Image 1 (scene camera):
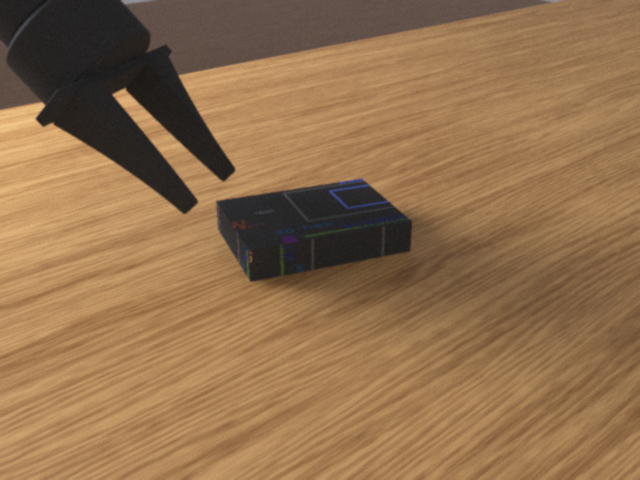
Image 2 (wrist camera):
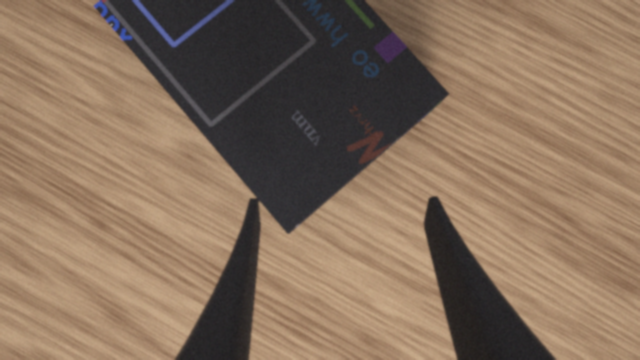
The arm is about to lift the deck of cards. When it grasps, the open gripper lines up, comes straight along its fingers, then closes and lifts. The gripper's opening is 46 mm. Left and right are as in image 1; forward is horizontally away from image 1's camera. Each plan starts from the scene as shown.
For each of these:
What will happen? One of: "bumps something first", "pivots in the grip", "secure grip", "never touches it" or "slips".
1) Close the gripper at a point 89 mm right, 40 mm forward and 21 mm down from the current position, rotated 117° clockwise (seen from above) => slips
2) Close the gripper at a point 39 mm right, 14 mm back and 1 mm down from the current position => never touches it
